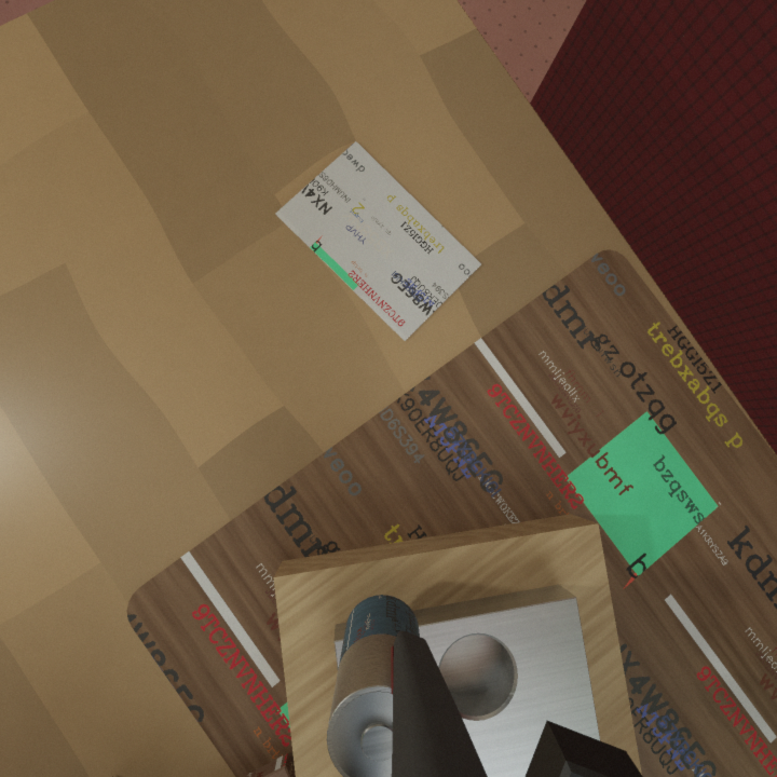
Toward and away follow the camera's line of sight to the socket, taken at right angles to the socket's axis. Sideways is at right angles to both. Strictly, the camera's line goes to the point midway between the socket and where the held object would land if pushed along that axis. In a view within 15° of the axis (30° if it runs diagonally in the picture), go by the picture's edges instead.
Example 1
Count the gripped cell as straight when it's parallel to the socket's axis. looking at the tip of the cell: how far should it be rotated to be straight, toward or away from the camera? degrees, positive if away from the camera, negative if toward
+4°
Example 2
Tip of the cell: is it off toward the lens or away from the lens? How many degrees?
Toward the lens, 4°
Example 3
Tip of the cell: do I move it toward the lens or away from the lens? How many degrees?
Away from the lens, 4°
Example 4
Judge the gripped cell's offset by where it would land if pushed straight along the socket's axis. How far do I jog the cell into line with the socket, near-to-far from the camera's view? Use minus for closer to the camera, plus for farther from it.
+29.9 mm
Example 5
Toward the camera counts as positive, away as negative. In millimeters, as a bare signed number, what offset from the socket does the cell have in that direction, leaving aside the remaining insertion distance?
29.9
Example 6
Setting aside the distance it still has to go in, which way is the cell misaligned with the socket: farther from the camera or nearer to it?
Nearer
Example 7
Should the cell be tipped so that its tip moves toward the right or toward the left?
Its tip should move toward the left.
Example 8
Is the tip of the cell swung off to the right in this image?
Yes.
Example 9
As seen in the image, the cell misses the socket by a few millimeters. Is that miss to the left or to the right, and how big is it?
To the left, 26.0 mm
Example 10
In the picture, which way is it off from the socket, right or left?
left
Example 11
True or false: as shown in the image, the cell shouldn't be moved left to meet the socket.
True
